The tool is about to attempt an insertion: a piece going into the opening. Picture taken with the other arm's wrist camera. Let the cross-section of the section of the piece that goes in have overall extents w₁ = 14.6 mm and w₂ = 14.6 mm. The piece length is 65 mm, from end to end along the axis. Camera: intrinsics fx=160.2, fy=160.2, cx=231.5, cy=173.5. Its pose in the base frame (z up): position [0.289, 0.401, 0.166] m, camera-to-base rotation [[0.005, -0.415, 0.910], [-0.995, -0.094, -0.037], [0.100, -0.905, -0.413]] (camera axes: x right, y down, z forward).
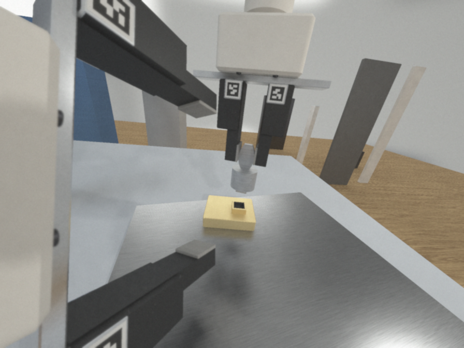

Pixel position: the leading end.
(241, 190)
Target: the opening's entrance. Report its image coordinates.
(239, 205)
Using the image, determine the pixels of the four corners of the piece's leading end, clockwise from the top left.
(237, 186), (247, 188), (245, 193), (235, 191)
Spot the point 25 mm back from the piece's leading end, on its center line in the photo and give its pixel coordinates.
(244, 174)
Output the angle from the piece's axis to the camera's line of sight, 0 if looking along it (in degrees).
58
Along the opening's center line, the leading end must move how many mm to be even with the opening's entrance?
30.0 mm
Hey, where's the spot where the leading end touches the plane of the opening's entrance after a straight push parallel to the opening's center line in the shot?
(239, 207)
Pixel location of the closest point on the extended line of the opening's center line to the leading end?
(241, 187)
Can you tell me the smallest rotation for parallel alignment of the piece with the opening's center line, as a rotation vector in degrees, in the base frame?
[0, 3, 0]
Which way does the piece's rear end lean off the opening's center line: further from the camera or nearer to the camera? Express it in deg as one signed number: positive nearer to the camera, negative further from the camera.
3
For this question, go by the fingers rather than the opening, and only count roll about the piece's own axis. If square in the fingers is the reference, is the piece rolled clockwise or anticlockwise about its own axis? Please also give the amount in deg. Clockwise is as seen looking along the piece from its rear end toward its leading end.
Hard to tell from this view: somewhere between 11° clockwise and 30° anticlockwise. A closer look or another angle would help.
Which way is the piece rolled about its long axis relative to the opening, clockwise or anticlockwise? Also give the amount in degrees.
Hard to tell from this view: somewhere between 25° clockwise and 17° anticlockwise. I'd look again from closer, or from another side.
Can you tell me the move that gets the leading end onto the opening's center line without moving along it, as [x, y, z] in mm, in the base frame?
[7.1, -0.2, 0.0]
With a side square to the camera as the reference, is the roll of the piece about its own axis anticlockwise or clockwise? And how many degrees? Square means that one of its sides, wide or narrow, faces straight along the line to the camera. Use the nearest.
Can't tell exactly from this view: somewhere between 30° clockwise and 11° anticlockwise. A closer look or another angle would help.
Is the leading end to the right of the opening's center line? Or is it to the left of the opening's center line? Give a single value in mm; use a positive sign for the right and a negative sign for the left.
0.7
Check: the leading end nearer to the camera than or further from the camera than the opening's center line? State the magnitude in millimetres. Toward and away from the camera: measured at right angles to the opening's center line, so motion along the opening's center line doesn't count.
Unclear from this view: somewhere between 17.0 mm nearer and 5.0 mm nearer. A closer look or another angle would help.
